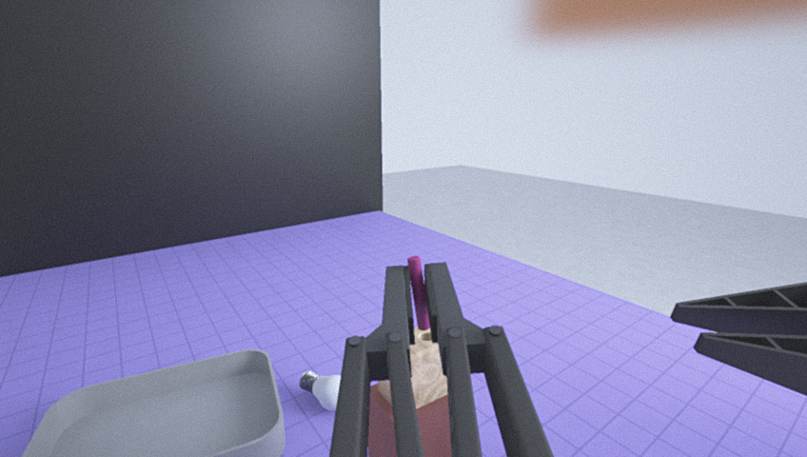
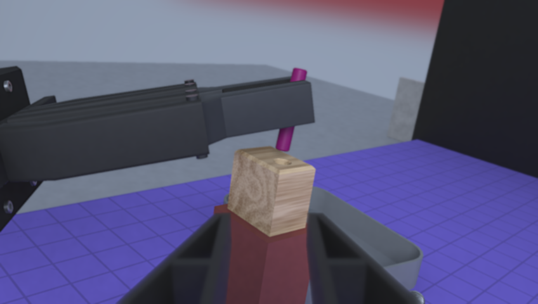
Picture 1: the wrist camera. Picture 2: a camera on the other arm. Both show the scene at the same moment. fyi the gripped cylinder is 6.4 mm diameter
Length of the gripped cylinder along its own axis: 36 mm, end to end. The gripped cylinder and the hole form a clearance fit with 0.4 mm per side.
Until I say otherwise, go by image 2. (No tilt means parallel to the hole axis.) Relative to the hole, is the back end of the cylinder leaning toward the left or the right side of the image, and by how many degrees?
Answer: Toward the right side, 4 degrees
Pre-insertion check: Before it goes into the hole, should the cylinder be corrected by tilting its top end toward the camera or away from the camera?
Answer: Its top end should be tilted 10° toward the camera.
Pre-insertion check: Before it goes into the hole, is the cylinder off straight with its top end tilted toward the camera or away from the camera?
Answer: Its top end is tilted 10° away from the camera.
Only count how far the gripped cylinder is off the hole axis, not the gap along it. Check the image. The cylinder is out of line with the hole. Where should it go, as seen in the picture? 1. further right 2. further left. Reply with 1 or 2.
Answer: 1
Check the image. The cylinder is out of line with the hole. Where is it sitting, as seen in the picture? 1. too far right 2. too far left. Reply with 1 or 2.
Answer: 2
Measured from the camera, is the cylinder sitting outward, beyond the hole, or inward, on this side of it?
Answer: Outward
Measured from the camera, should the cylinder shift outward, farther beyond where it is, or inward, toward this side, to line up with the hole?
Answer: Inward
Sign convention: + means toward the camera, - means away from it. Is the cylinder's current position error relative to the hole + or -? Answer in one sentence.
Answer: The error is -.
